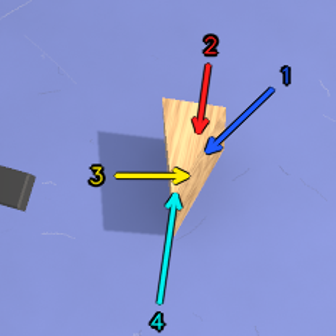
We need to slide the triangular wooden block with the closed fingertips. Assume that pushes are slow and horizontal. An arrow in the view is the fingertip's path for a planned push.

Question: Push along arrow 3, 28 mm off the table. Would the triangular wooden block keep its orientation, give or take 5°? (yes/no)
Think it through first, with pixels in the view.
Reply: The push goes from (117, 175) to (186, 176).
In the view, it goes mostly right.
The center of mass is at (187, 154). Projected to the push's height, it's at (187, 145).
The push's line passes below the center of mass.
Pushing right, below the center of mass, turns it counterclockwise.
Answer: no
